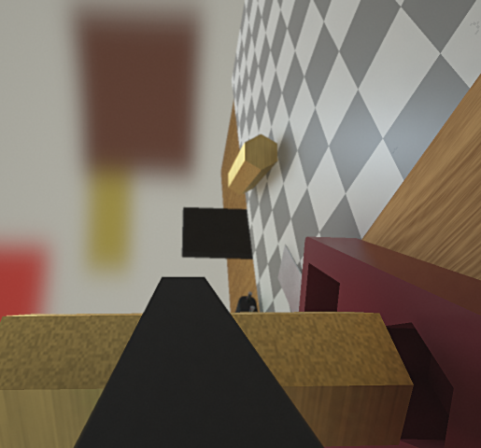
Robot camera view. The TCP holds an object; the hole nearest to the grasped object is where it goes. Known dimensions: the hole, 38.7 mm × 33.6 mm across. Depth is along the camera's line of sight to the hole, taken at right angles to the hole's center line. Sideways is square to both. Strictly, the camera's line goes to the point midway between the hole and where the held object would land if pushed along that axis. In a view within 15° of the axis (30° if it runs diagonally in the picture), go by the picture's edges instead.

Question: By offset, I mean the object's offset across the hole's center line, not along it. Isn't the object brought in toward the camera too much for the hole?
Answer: Yes
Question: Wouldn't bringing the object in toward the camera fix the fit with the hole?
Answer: No
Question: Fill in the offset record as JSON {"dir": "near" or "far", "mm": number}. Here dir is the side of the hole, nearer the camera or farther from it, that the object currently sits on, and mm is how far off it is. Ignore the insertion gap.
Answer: {"dir": "near", "mm": 4.3}
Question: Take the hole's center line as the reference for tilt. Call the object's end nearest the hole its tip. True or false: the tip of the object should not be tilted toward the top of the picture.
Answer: True
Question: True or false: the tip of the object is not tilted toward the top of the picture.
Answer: False
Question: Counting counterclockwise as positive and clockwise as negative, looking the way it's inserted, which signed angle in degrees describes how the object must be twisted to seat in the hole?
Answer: 8°
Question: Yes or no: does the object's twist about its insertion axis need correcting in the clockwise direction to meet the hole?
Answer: No
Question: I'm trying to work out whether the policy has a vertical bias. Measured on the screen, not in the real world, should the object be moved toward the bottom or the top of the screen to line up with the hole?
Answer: Bottom
